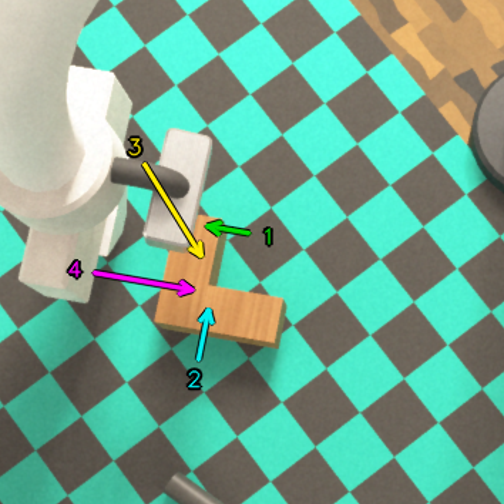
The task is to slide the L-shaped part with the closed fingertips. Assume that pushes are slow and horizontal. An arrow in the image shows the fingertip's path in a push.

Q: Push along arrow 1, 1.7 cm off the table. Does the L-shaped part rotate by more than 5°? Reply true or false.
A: true
